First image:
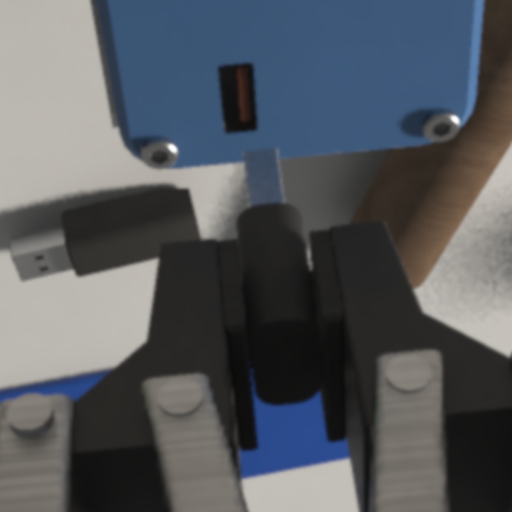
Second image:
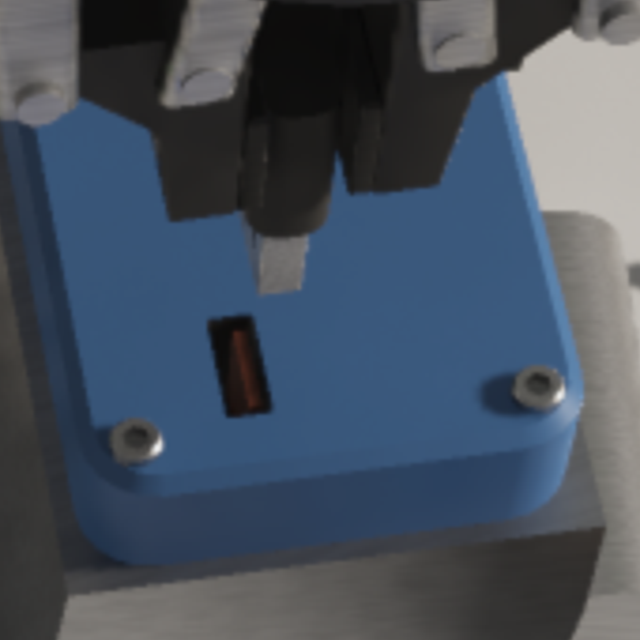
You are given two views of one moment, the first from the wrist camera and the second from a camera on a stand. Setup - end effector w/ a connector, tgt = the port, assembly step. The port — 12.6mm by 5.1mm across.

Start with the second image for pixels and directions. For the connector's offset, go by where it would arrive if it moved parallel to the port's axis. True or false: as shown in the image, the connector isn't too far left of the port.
True

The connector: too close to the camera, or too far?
Too far

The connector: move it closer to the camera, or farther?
Closer

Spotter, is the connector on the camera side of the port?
No
